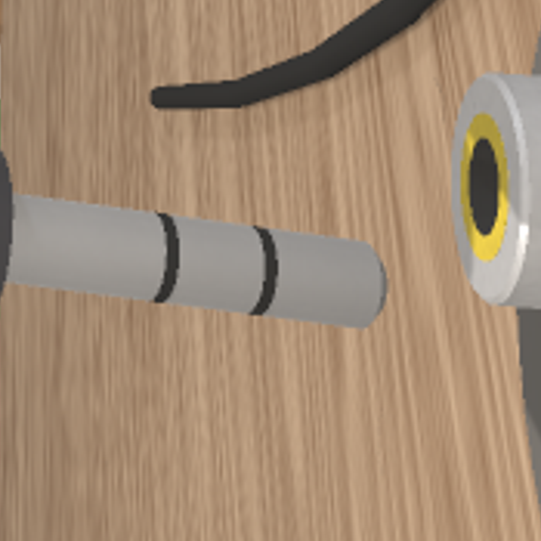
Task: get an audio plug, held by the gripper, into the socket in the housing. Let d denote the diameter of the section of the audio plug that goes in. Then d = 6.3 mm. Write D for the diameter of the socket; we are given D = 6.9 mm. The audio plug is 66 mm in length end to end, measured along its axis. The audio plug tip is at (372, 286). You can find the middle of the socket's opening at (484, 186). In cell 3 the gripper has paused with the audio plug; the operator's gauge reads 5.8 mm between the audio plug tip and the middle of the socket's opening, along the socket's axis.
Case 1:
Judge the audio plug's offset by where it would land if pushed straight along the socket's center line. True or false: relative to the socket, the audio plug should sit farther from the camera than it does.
False
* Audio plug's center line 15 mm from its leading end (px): (182, 260)
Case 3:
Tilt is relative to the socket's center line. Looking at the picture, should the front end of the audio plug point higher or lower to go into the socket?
higher
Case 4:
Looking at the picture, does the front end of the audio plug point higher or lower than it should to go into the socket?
lower
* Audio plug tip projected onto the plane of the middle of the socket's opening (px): (452, 293)
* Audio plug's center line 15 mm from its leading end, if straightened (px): (169, 268)
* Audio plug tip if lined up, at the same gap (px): (401, 179)
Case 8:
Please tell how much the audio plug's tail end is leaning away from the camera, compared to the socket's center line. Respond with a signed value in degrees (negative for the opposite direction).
-13
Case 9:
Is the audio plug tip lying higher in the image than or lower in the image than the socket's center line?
Lower
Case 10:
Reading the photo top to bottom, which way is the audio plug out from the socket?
Toward the bottom
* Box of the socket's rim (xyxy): [468, 137, 500, 236]
